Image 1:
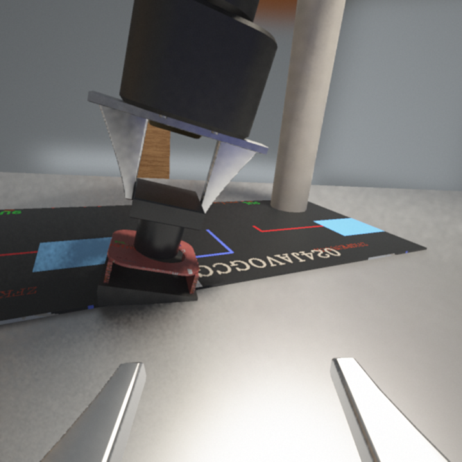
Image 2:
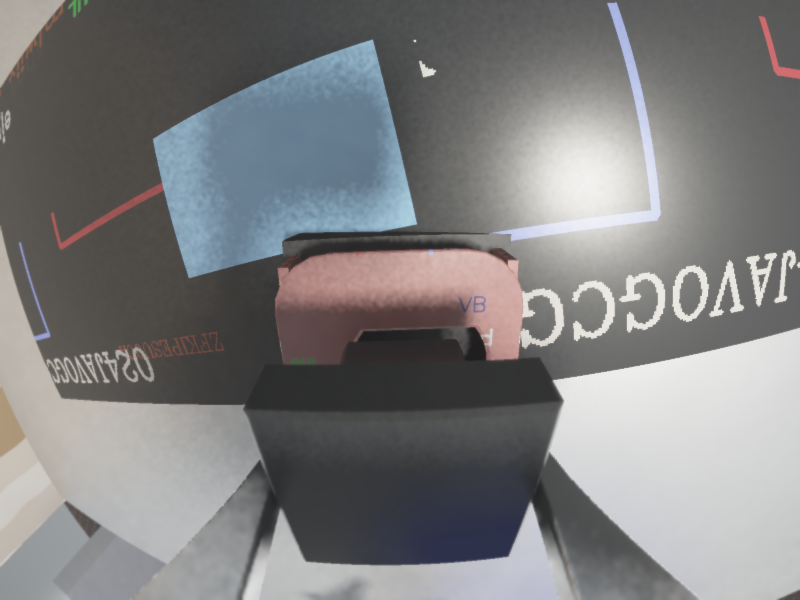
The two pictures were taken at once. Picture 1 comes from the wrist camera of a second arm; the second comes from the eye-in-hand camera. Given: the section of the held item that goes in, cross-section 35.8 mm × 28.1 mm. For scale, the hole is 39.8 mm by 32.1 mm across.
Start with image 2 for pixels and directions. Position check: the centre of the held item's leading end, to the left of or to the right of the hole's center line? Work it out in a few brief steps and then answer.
Leading end at [402, 371], hole at [420, 369]
Gap along the axis ≈ 1.6 mm
Pushed straight in, it lands at [402, 368]
Its miss has a component of 17.5 px to the left
Scale that way ≈ 3.48 px/mm
Offset = 17.5 / 3.48 = 5.0 mm
So: Left
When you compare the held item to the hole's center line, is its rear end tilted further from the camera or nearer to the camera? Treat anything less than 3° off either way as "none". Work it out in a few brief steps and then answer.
Leading end at [402, 371]
30 mm back along its center line: [404, 448]
If it were straight, that would be at [407, 440]
The difference has a component of 8.0 px further from the camera
At about 3.37 px/mm, that's 8.0 / 3.37 = 2.4 mm
Its rear end leans asin(2.4 / 30) = 5° that way, so its leading end points nearer to the camera
So: Further
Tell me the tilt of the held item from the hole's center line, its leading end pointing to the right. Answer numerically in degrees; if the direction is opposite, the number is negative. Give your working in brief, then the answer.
Leading end at [402, 371]
30 mm back along its center line: [404, 448]
If it were straight, that would be at [407, 440]
The difference has a component of 3.5 px to the left
At about 4.6 px/mm, that's 3.5 / 4.6 = 0.8 mm
Its rear end leans asin(0.8 / 30) = 2° that way, so its leading end points to the right
So: 2
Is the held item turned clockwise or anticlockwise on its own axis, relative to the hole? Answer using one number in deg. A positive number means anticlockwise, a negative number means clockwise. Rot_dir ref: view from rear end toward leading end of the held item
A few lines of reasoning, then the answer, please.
Across its leading end, its midline runs from [340, 372] to [464, 369]
Matched to the hole, that would run from [340, 372] to [464, 369]
So it's rolled about 0°
So: 0
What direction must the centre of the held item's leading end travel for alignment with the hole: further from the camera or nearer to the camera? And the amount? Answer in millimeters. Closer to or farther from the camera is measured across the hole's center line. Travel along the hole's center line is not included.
Further, 0.8 mm
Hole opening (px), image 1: [162, 250]
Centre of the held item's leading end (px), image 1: [156, 247]
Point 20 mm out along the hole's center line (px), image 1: [167, 228]
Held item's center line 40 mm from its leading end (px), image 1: [167, 202]
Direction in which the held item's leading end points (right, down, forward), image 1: [-0.30, 0.89, 0.35]
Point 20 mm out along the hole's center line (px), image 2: [426, 409]
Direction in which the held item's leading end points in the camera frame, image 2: [0.00, -0.42, 0.91]
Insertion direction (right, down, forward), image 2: [-0.02, -0.35, 0.94]
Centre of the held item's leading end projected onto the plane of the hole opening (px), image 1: [155, 249]
